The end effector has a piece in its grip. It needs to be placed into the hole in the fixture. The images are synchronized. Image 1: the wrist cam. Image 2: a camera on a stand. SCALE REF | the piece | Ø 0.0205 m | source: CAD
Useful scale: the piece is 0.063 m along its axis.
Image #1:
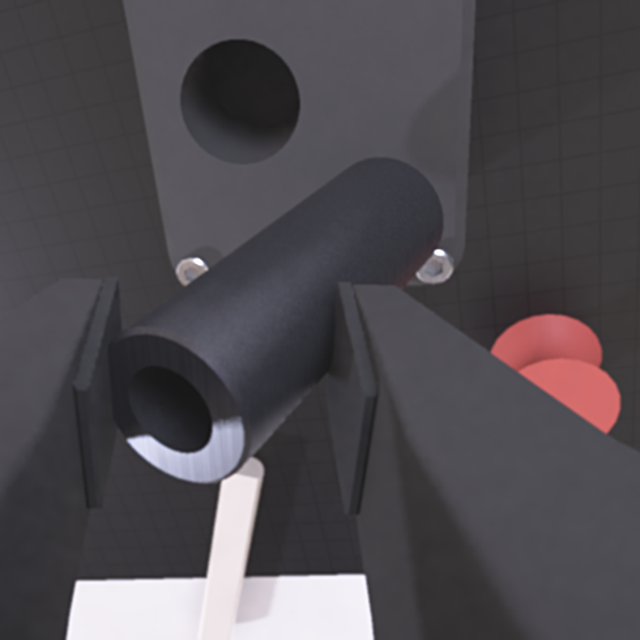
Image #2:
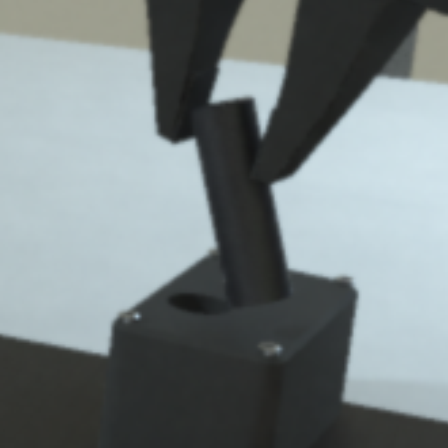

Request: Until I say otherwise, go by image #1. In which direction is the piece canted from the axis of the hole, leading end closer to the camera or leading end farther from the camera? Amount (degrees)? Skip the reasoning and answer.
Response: 5° closer
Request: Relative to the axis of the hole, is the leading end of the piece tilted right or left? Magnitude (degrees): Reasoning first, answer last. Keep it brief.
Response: Leading end at [383, 218]
50 mm back along its center line: [227, 358]
If it were straight, that would be at [367, 387]
The difference has a component of 138.8 px left
At about 8.37 px/mm, that's 138.8 / 8.37 = 16.6 mm
Its rear end leans asin(16.6 / 50) = 19° that way, so its leading end points right
Answer: 19° right
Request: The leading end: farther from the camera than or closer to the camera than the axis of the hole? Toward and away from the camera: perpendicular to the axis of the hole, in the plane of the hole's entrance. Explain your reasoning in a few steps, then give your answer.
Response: Image #1: leading end at [383, 218], hole at [239, 104]
Image #2: leading end at [260, 299], hole at [199, 303]
Let g be the gap along the axis, d the offset away from image #1's camera, and s the offset to the right in image #1
s ≈ 29.3 mm
In image #1 it looks 1.0 mm out along the axis: 0.32 g + 0.9 d - 0.3 s = 1.0
In image #2 it looks 3.8 mm out along the axis: 0.95 g - 0.23 d - 0.19 s = 3.8
Solving: g = 11.5 mm, d = 6.8 mm
Answer: farther
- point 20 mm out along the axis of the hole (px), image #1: [215, 140]
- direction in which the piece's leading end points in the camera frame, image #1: [0.52, -0.50, 0.69]
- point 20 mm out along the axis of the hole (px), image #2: [206, 244]
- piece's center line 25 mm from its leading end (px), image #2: [245, 221]
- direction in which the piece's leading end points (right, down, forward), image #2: [0.20, 0.98, 0.07]
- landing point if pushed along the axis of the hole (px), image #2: [256, 334]
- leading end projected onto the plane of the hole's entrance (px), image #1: [385, 193]
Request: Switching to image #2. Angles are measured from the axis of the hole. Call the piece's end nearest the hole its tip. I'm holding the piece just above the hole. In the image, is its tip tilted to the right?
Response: Yes
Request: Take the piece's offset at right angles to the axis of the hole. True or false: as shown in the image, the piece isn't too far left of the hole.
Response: True
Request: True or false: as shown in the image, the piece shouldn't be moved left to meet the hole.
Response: False
